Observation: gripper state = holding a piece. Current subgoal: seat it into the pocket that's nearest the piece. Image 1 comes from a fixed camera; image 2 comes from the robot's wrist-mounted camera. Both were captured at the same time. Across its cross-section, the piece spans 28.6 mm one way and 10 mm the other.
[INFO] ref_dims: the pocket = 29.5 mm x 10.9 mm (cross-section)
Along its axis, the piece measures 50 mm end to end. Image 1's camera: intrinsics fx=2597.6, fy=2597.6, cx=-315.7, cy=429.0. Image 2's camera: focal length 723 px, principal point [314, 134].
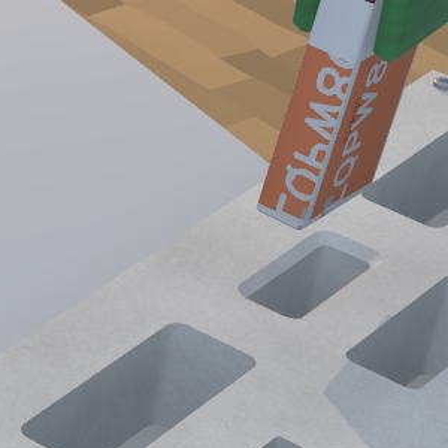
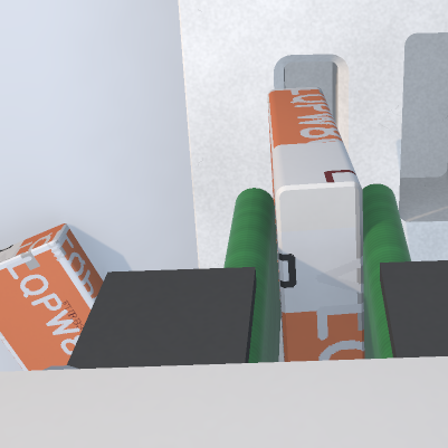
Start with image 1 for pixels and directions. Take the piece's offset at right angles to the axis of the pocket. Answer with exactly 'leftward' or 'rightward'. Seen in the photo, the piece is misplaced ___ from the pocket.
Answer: leftward
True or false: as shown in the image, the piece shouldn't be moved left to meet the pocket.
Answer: True
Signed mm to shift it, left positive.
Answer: -2.7 mm
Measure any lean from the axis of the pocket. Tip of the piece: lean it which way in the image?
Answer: Right
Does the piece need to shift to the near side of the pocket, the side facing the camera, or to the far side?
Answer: near
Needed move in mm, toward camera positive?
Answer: 1.4 mm
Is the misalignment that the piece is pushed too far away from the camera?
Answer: Yes
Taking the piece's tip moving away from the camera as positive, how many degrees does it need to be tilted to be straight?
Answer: 3.0°
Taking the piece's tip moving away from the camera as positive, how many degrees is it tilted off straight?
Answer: -3.0°
